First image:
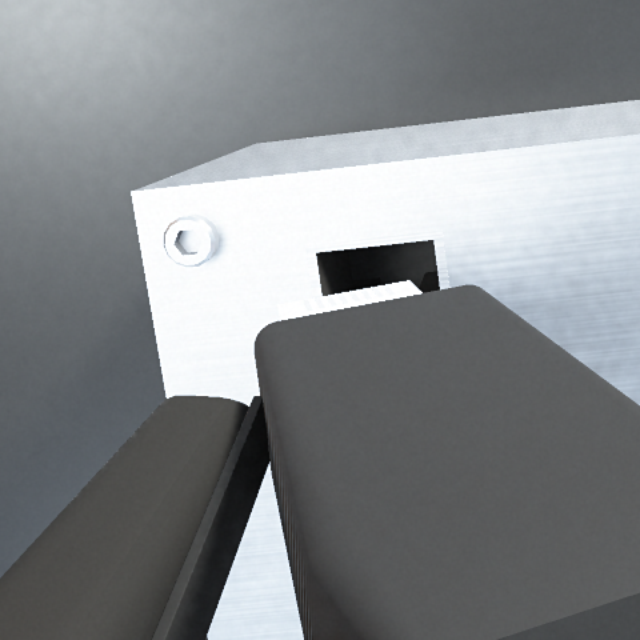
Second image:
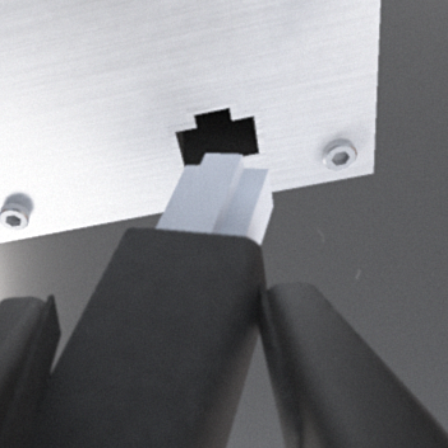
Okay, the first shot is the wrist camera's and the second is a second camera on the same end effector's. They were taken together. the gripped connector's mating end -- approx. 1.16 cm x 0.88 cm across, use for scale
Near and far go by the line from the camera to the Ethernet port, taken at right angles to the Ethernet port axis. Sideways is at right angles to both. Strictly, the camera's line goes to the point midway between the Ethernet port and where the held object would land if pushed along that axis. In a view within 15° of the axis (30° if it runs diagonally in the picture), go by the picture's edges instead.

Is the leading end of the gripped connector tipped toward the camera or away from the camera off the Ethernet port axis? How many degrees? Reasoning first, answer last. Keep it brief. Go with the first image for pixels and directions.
Leading end at [349, 327]
30 mm back along its center line: [436, 469]
If it were straight, that would be at [247, 500]
The difference has a component of 102.3 px toward the camera
At about 16.9 px/mm, that's 102.3 / 16.9 = 6.1 mm
Its back end leans asin(6.1 / 30) = 12° that way, so its leading end points away from the camera
Final answer: 12° away
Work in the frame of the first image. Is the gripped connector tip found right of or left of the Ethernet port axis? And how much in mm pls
0.2 mm left
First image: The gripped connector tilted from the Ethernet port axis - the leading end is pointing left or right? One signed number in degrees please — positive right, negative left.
-16
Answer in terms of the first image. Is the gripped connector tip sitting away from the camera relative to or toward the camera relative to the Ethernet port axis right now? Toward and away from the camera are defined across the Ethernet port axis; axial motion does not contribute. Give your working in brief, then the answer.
The first image: leading end at [349, 327], Ethernet port at [379, 279]
The second image: leading end at [230, 184], Ethernet port at [217, 142]
Let g be the gap along the axis, d the offset away from the first image's camera, and s the offset to the right in the first image
s ≈ -0.2 mm
In the first image it looks 4.9 mm out along the axis: 0.3 g + 0.95 d = 4.9
In the second image it looks 5.9 mm out along the axis: 0.58 g - 0.68 d - 0.45 s = 5.9
Solving: g = 11.7 mm, d = 1.5 mm
Final answer: away
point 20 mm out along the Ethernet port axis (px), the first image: [340, 346]
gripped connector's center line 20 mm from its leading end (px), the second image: [186, 295]
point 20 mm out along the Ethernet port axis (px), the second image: [229, 232]
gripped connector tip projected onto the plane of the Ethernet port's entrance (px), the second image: [223, 135]
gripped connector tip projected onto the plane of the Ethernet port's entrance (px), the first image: [370, 291]
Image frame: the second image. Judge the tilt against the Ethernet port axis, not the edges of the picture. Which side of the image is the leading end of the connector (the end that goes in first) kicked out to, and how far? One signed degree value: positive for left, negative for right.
-20°
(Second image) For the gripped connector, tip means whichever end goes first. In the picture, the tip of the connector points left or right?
right
